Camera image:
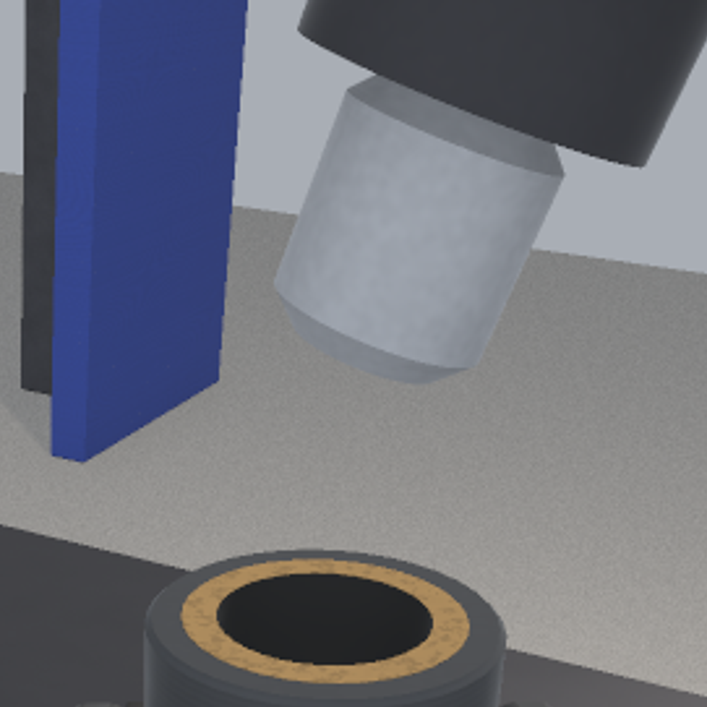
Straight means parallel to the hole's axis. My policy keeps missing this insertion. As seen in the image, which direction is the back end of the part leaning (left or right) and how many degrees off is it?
Right, 19 degrees
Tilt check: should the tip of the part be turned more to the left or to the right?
right
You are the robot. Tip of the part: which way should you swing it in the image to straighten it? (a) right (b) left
a
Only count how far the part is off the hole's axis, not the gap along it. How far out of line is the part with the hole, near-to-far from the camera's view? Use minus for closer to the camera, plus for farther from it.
+2.3 mm
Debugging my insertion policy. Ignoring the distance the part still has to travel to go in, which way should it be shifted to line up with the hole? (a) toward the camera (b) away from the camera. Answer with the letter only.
a
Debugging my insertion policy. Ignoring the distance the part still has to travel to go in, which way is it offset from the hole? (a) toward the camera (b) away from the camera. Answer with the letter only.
b
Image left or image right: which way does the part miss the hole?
Image right
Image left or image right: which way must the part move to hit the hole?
Image left
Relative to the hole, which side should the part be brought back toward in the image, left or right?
Left
